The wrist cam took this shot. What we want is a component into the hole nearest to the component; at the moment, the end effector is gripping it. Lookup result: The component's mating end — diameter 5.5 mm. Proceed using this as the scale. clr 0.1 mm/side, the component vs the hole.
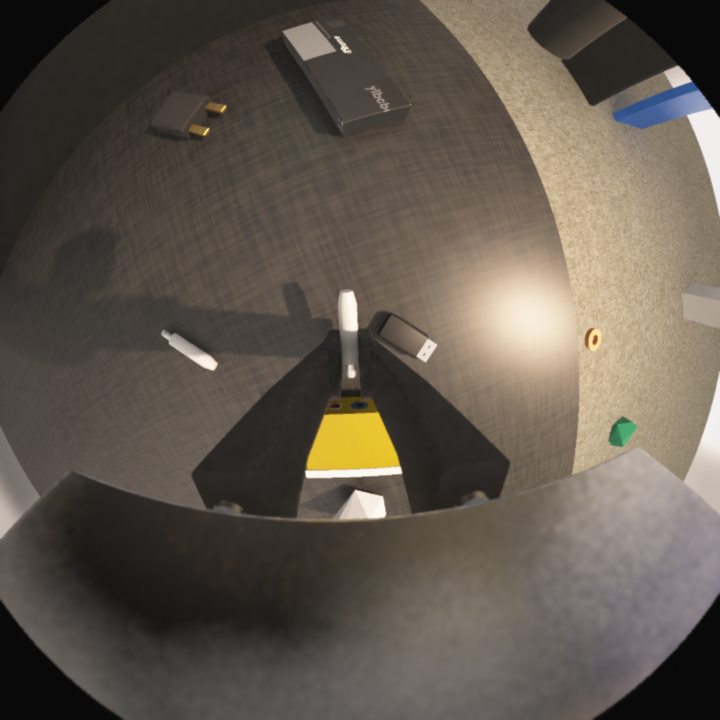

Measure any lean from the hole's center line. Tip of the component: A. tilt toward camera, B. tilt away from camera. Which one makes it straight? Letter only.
A
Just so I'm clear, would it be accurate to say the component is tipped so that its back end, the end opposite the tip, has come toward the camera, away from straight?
Yes
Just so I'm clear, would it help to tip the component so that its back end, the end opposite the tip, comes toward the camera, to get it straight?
No
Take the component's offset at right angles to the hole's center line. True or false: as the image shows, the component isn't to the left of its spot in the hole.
False
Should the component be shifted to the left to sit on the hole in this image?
No
